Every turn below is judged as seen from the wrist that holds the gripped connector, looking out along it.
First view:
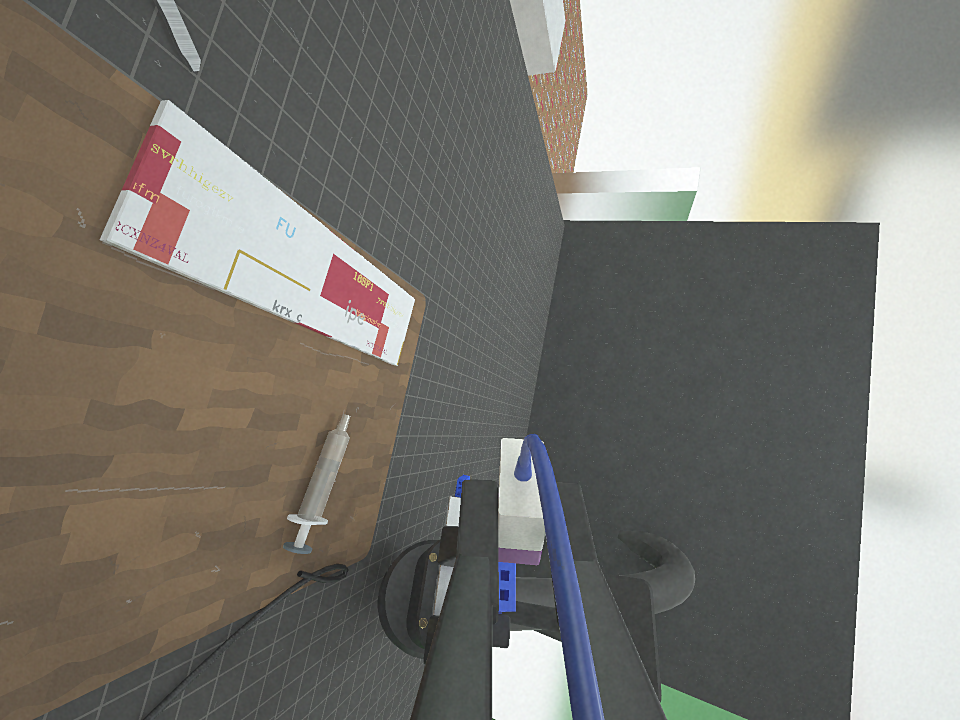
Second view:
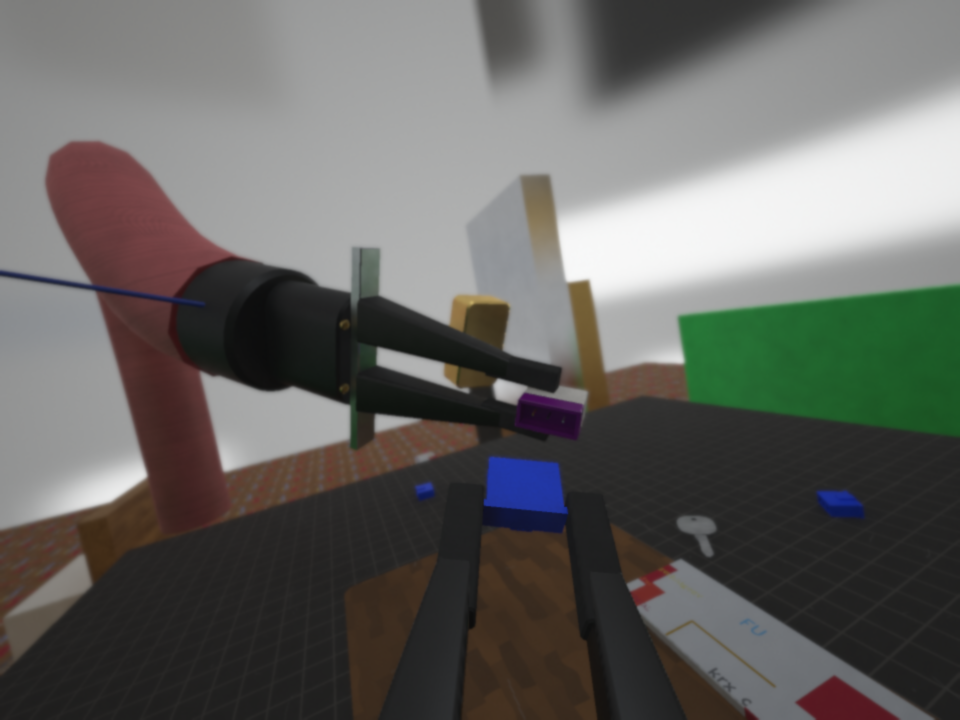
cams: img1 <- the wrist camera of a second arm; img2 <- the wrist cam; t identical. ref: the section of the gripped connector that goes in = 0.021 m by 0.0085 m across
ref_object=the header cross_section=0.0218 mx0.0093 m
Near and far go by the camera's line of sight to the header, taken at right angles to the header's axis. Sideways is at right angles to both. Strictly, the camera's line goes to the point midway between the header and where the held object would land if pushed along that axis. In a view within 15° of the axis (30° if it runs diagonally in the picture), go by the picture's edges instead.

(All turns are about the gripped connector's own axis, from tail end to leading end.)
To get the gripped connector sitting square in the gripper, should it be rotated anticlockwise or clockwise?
Anticlockwise
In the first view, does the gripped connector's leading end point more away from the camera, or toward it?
Toward
